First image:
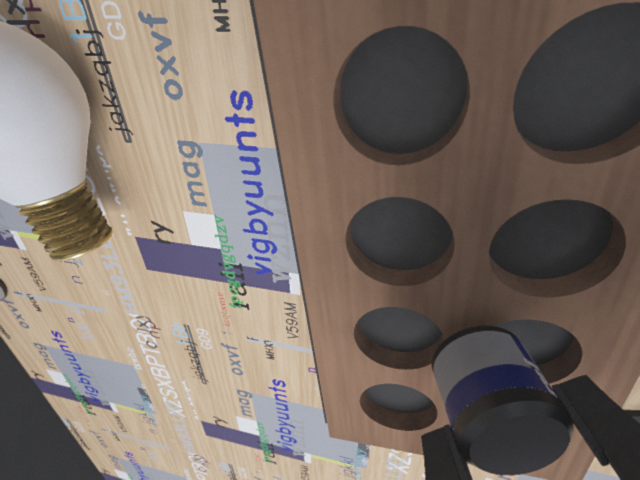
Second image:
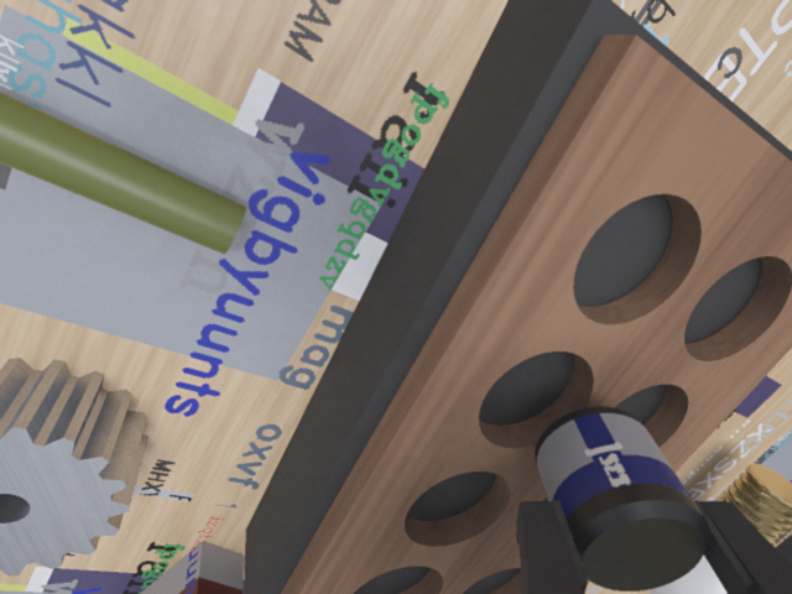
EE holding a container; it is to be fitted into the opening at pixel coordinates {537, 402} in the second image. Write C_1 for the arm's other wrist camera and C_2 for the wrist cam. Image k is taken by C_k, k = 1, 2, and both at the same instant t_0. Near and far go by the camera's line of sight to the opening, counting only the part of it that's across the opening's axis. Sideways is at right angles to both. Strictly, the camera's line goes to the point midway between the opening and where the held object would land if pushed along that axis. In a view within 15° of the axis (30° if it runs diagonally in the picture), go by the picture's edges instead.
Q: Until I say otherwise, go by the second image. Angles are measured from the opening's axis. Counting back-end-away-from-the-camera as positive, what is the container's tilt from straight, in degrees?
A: -11 degrees

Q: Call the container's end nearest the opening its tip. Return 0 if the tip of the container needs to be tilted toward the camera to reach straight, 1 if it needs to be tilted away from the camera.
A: 0

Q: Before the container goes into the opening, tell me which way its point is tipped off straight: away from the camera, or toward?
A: Away

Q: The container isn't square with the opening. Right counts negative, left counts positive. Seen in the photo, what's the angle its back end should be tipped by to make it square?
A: -11°

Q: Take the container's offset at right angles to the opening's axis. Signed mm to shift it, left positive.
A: 3.6 mm

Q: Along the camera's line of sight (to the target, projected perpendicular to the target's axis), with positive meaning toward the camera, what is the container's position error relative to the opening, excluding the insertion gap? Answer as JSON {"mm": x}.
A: {"mm": -15.6}

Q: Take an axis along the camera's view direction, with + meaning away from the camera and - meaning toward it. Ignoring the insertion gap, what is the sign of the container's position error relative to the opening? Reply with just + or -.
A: +
